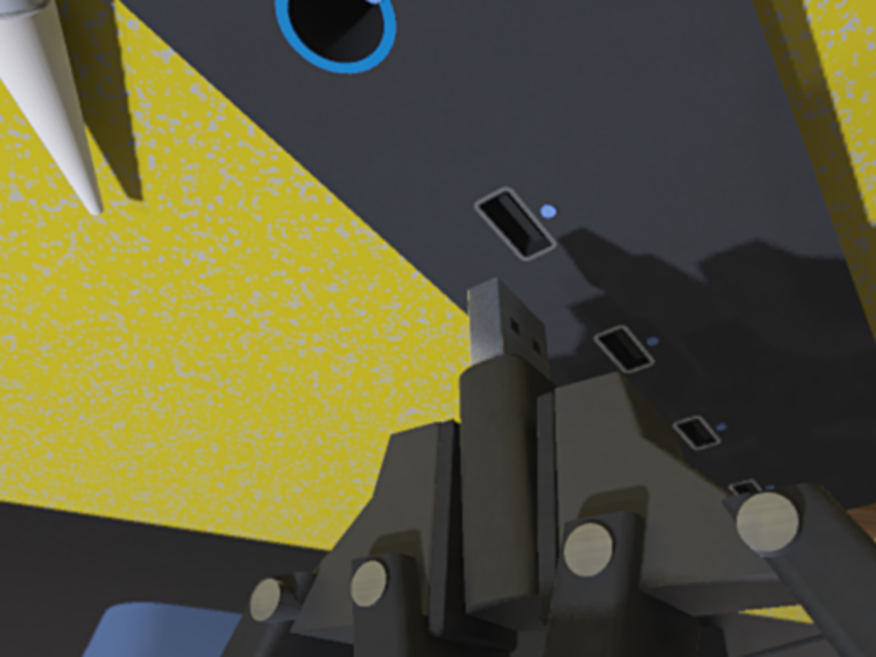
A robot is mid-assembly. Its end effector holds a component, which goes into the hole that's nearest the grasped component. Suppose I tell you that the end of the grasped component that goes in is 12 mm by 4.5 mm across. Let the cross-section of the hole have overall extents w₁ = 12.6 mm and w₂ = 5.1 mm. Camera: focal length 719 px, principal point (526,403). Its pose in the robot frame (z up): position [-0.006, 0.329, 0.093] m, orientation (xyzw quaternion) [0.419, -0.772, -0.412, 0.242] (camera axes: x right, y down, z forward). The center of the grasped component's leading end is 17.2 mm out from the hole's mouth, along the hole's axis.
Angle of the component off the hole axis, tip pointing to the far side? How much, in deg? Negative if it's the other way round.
-2
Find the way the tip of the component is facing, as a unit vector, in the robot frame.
[0.05, 0.02, -1.00]
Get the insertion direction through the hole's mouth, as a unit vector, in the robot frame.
[0.00, 0.00, -1.00]
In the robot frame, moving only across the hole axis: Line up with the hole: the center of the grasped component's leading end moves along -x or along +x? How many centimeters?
-x, 0.27 cm
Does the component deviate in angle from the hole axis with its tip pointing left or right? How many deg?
left, 3 degrees
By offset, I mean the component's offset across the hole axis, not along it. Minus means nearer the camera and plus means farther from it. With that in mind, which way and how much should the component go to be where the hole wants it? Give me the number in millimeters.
+2.2 mm
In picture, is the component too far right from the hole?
No
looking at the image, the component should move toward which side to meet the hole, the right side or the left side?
the right side
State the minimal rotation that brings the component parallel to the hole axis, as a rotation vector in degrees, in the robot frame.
[-1, 3, 0]
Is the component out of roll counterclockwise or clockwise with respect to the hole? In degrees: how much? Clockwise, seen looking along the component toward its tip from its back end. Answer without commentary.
clockwise, 2 degrees
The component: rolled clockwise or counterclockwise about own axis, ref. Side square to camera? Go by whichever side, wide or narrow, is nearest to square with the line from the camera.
counterclockwise
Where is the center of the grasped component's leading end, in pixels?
(507,307)
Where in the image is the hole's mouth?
(516,225)
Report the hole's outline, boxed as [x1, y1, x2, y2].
[476, 189, 553, 258]
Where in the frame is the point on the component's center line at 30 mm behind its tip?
(524,528)
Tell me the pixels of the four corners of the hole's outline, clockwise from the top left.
(476,205), (507,189), (553,245), (525,258)
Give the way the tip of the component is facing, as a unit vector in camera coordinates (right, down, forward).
[-0.07, -0.85, 0.51]
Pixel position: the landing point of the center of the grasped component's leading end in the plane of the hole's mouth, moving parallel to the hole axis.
(506,214)
